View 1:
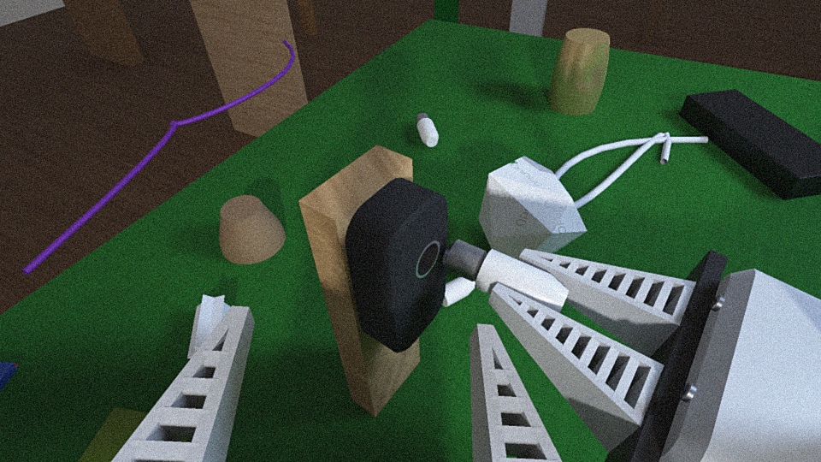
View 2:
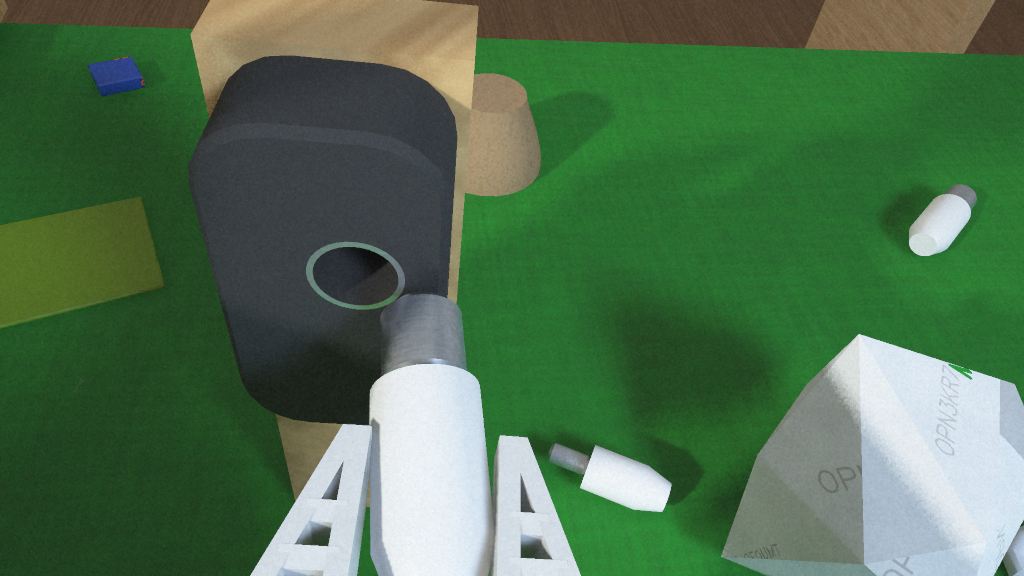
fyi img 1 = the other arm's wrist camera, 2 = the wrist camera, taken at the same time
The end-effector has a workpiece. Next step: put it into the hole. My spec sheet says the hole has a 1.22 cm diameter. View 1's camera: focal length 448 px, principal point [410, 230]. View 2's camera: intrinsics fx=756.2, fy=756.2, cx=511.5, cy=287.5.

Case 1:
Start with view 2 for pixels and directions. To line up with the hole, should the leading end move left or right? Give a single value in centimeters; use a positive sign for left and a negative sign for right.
0.99
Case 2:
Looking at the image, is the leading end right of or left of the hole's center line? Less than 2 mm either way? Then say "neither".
Right
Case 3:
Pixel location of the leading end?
[420, 308]
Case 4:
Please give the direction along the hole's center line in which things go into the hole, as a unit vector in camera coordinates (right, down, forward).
[0.00, -0.73, 0.68]
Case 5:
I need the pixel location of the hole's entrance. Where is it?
[355, 277]
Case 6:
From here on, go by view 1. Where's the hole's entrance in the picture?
[428, 259]
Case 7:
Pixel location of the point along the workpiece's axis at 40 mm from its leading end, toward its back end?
[556, 301]
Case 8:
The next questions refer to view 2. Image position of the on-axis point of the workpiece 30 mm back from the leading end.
[431, 506]
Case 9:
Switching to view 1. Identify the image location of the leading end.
[447, 252]
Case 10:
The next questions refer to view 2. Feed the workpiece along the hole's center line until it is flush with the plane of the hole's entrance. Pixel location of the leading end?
[421, 298]
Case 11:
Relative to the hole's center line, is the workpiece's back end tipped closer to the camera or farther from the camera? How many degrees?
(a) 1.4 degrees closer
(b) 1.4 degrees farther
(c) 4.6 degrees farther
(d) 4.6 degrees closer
c
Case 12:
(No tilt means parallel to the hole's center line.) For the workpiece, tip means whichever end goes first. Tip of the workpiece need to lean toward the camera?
No
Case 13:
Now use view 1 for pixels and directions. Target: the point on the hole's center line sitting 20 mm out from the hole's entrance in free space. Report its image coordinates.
[478, 285]
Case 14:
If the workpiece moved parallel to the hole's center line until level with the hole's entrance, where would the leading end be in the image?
[443, 250]
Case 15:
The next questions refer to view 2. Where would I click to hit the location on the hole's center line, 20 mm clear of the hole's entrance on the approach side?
[333, 392]
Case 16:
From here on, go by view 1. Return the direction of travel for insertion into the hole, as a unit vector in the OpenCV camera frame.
[-0.80, -0.40, 0.45]
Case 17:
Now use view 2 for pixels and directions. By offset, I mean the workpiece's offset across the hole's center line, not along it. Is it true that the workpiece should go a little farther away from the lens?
No
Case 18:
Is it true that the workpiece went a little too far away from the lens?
Yes
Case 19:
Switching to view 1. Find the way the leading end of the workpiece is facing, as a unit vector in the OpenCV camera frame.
[-0.87, -0.39, 0.31]
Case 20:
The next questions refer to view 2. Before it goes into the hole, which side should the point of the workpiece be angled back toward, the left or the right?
It should be angled back toward the right.
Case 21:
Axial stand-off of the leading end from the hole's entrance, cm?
0.19 cm
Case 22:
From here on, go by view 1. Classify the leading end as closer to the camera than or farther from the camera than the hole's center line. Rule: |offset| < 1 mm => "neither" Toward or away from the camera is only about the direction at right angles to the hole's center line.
Farther
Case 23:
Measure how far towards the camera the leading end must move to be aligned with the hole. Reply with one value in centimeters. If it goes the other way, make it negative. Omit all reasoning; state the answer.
0.87
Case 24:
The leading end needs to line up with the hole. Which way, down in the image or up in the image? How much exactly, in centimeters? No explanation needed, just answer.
Down, 0.53 cm
